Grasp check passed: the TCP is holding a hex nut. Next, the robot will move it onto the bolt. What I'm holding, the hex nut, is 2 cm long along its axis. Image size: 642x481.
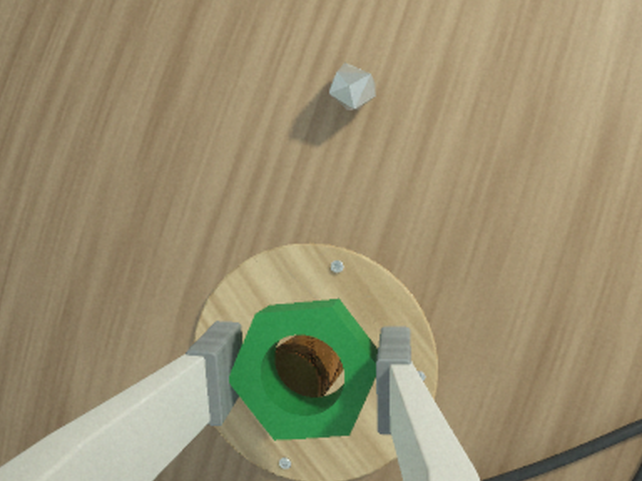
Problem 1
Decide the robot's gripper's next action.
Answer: Tilt the hex nut's tail end 3° left, pivoting on its leading end. Move the hex nut 9.2 mm left and 8.9 mm down in the image. Then push it straight on.
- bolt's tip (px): x=285, y=385
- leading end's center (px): x=312, y=360
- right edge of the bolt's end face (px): x=318, y=387
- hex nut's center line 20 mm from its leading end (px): x=302, y=375
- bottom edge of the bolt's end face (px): x=286, y=417
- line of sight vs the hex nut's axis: 15°
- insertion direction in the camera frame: [0.06, 0.17, 0.98]
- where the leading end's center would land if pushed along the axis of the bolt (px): x=313, y=360
